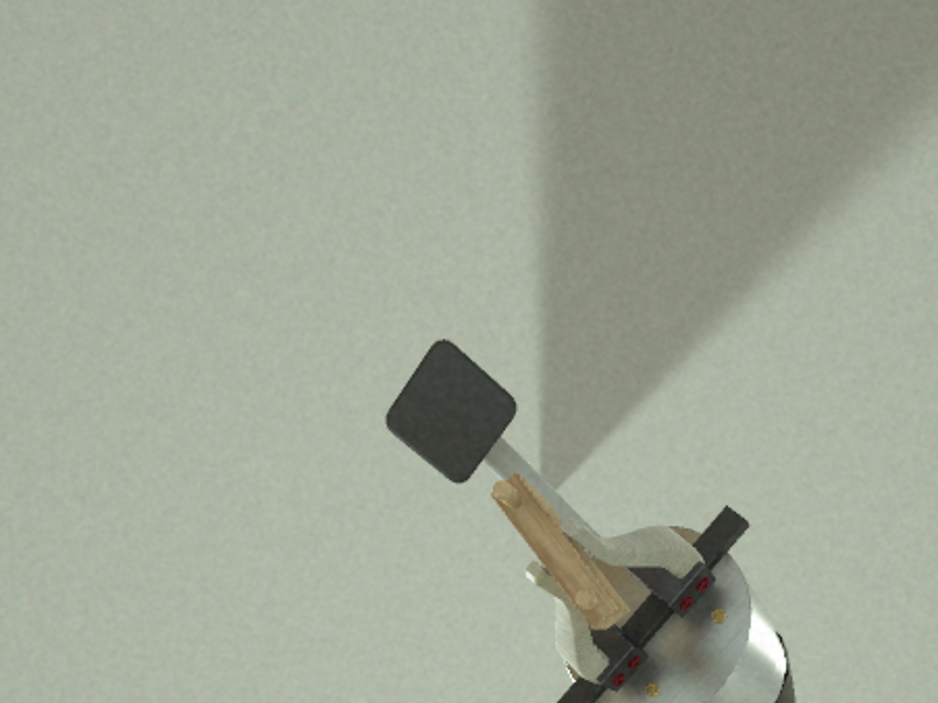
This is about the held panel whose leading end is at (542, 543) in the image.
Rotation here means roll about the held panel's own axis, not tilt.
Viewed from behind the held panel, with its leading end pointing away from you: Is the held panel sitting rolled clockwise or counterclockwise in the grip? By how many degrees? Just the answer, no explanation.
Counterclockwise, 11°
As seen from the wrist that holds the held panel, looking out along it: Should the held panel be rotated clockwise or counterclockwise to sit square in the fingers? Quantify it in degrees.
Clockwise, 11°
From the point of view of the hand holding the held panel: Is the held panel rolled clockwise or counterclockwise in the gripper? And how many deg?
Counterclockwise, 11°
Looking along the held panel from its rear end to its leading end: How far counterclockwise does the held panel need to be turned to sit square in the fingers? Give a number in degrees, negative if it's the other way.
-11
